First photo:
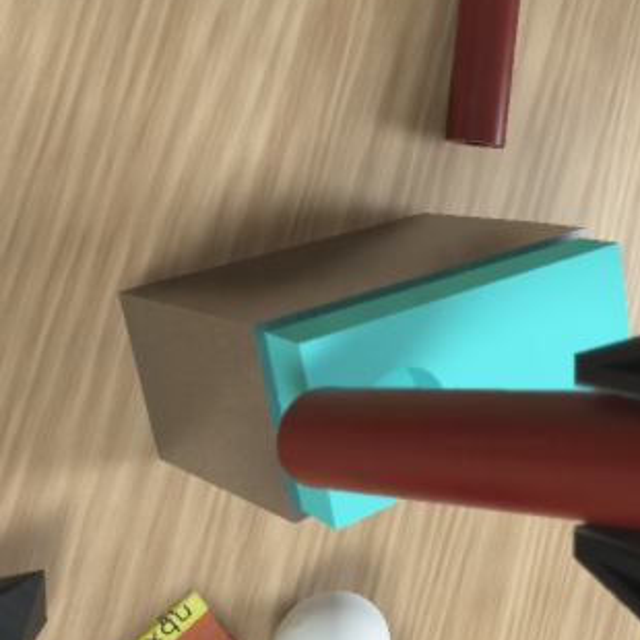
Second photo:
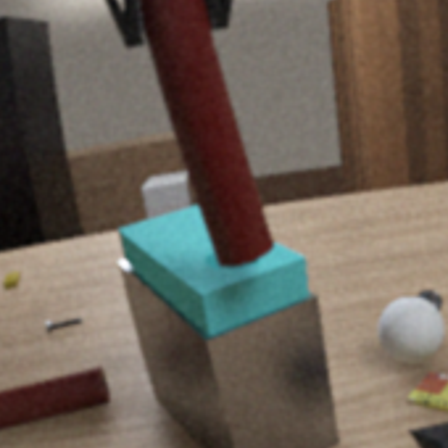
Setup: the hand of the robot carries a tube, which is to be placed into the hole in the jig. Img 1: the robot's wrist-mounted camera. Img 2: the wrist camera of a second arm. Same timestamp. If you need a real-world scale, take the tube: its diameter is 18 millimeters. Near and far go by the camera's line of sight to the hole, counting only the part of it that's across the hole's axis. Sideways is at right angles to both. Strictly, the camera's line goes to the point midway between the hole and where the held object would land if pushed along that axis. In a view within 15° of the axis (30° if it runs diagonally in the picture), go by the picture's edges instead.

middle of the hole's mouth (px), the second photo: [234, 256]
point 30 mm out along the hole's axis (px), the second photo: [223, 170]

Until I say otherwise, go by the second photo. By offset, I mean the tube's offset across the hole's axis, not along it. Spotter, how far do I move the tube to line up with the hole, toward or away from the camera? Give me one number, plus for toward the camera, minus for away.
-22 mm

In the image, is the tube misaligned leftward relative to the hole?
No

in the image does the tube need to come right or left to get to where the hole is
left

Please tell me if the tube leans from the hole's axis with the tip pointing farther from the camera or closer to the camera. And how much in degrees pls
closer, 4 degrees
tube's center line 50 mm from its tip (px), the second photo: [194, 91]

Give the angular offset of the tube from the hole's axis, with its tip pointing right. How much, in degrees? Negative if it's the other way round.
11
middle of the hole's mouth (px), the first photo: [404, 416]
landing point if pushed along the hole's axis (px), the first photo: [298, 425]
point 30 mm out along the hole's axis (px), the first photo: [493, 451]
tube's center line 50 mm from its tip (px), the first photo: [518, 450]
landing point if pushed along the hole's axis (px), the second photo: [250, 282]
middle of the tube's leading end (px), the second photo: [246, 253]
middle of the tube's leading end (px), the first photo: [322, 437]
